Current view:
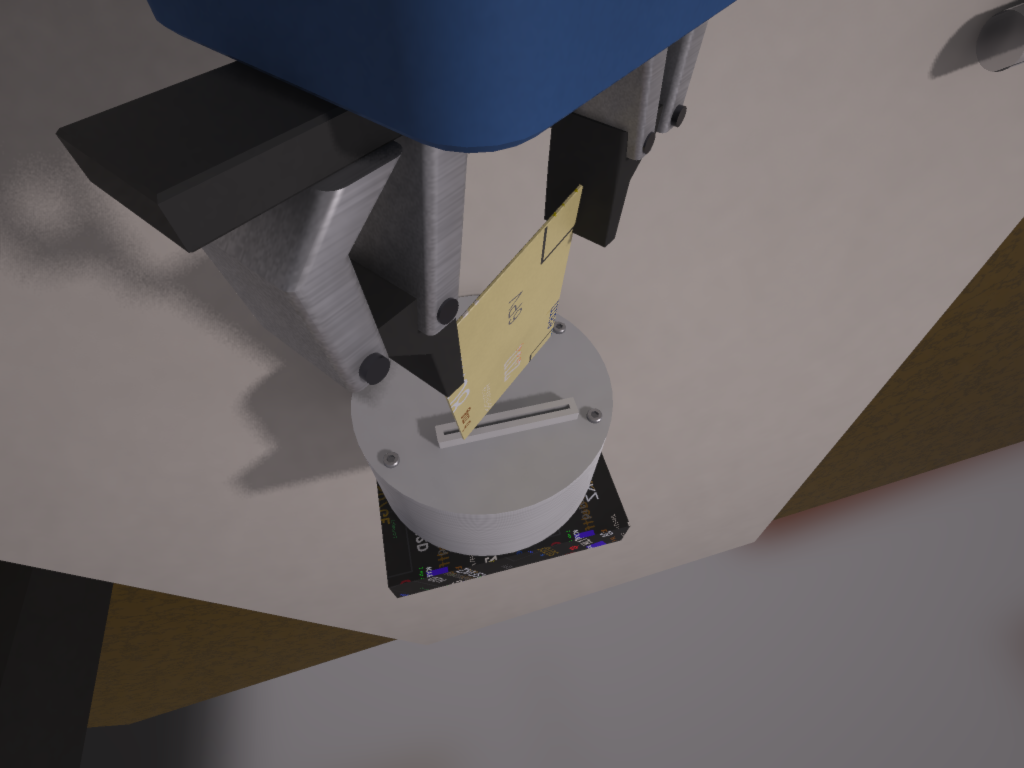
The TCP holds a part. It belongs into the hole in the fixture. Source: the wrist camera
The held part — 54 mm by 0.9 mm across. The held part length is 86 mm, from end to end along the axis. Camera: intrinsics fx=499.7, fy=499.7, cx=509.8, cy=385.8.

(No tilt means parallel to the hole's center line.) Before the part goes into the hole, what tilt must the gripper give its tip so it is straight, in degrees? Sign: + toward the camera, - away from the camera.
+16°

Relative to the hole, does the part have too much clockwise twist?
No.

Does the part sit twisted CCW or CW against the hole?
It sits twisted 38° CCW.
